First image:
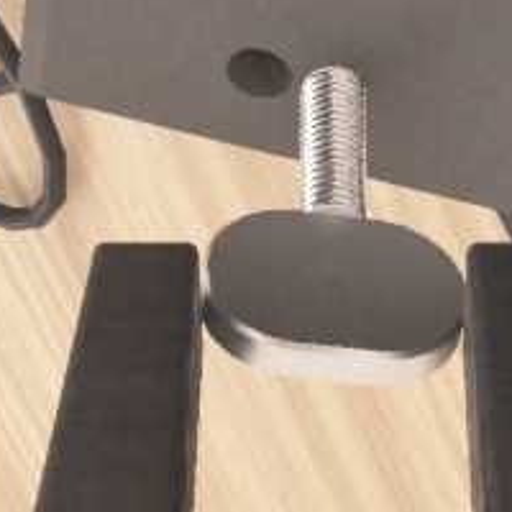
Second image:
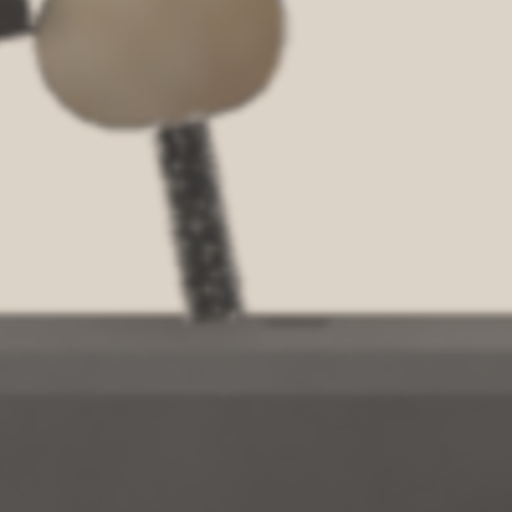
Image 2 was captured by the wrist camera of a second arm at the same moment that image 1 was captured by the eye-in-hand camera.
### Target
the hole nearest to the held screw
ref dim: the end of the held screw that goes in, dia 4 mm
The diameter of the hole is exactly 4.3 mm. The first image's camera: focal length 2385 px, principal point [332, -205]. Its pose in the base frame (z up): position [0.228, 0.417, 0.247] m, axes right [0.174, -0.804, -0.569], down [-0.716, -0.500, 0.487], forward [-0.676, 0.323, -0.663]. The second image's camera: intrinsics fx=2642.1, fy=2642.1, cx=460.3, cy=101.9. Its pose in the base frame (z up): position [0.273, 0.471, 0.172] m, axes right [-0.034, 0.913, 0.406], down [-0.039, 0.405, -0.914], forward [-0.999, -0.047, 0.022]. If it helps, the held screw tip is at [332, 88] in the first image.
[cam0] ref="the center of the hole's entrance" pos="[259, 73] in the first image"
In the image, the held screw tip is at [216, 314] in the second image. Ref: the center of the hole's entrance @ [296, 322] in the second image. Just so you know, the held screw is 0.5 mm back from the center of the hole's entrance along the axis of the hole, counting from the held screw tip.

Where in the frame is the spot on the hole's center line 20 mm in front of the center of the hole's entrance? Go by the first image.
[183, 325]
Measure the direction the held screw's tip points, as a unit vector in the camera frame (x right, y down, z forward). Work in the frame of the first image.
[0.00, -0.57, 0.82]
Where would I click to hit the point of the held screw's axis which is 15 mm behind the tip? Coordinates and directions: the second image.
[169, 68]
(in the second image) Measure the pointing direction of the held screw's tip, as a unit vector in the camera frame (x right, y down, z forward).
[0.17, 0.98, 0.10]
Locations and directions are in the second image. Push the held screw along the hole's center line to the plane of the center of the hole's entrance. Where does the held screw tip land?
[216, 323]
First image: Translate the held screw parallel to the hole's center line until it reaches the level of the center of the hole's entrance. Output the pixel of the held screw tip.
[334, 82]
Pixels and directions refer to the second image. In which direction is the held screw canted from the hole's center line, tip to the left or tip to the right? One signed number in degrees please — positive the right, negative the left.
+10
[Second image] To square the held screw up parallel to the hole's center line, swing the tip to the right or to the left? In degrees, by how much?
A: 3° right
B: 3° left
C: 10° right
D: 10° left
D
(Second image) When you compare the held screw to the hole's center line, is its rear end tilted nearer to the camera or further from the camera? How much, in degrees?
Nearer, 5°
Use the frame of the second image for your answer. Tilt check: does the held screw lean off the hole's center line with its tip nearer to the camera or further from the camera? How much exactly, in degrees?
Further, 5°
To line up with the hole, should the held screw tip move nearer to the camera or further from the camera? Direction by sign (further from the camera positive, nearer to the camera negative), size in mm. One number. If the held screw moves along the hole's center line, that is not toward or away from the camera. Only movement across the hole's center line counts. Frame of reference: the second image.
+0.5
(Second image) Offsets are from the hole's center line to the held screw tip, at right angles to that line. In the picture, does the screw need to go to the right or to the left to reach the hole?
It needs to go to the right.
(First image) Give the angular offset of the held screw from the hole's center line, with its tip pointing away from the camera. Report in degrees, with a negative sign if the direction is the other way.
+6
